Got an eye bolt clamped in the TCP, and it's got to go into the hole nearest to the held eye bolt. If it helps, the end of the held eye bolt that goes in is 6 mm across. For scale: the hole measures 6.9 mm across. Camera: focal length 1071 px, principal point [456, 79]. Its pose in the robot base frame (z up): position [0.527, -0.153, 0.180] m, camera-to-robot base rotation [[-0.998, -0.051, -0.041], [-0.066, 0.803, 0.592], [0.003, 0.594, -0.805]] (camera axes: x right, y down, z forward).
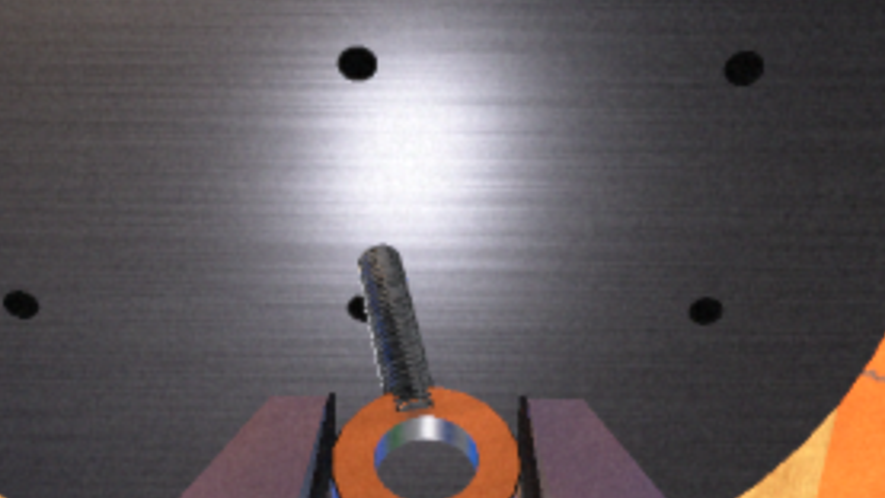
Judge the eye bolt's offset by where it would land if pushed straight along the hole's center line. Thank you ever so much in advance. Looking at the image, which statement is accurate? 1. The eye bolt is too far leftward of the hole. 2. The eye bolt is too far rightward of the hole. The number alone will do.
2
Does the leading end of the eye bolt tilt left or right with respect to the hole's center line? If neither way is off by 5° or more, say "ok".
Left
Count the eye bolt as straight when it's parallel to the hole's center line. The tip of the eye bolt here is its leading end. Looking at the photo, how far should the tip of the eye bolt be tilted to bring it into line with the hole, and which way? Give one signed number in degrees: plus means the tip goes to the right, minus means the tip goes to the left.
12.2°
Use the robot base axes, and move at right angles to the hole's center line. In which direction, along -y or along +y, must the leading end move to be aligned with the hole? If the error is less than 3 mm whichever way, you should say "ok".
-y
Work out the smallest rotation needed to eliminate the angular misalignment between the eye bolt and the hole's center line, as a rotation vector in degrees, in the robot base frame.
[3, 12, 2]
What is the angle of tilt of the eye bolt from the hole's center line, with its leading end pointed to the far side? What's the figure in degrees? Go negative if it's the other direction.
-2.0
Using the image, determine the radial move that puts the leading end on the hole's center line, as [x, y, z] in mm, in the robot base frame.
[6.6, -4.2, -0.7]
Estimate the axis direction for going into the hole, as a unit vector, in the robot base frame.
[-0.01, 0.15, -0.99]
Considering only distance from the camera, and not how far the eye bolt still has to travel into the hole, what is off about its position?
It is too far from the camera
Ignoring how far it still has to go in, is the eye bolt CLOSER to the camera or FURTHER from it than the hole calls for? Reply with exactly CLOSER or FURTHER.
FURTHER
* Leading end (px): [378, 261]
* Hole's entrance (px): [357, 64]
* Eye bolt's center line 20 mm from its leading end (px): [404, 372]
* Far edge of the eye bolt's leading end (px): [376, 278]
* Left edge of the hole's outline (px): [337, 61]
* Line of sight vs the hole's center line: 27.1°
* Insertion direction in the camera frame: [-0.01, -0.46, 0.89]
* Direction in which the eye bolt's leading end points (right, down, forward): [-0.21, -0.51, 0.84]
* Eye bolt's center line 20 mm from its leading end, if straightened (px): [368, 367]
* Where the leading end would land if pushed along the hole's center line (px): [395, 88]
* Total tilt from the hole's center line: 12.3°
